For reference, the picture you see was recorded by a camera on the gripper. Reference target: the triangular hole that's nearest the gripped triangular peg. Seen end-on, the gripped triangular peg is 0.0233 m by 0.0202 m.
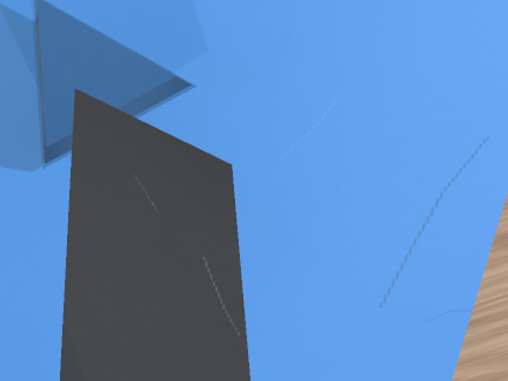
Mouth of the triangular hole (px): [90, 86]
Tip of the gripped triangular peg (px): [129, 164]
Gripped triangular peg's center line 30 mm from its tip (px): [129, 335]
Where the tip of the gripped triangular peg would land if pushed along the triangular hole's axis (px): [129, 119]
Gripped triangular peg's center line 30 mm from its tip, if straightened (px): [129, 305]
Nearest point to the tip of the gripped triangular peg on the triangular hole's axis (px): [87, 130]
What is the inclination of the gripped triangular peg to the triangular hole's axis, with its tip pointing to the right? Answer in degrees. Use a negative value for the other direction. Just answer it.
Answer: -0.4
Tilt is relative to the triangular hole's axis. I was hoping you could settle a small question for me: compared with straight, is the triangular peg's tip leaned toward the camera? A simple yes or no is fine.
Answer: Yes
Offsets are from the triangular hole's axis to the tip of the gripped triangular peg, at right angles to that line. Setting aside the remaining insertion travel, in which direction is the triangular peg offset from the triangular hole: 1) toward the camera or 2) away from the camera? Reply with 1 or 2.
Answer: 2
